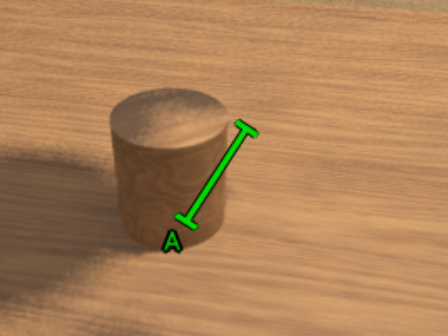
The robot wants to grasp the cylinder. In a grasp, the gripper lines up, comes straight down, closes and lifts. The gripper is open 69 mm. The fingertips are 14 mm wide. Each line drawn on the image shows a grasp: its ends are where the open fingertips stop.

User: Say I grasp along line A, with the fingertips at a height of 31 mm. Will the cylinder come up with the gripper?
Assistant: No
